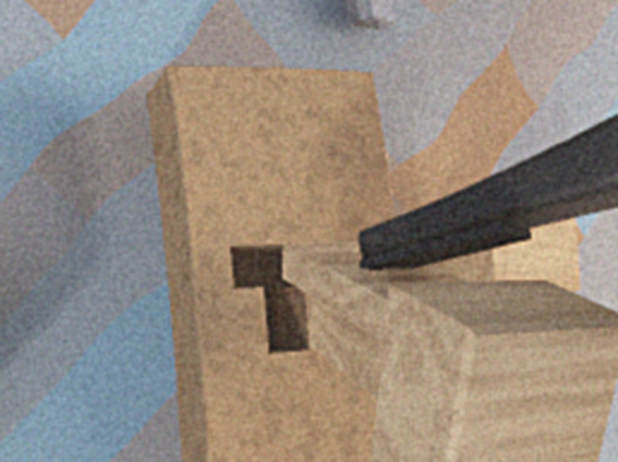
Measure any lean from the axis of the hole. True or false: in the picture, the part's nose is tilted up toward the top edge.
True
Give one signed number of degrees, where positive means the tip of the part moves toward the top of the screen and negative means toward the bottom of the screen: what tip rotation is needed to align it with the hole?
-18
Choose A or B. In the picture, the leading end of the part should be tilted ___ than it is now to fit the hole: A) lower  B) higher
A
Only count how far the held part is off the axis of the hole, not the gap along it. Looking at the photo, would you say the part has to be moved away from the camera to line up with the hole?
No
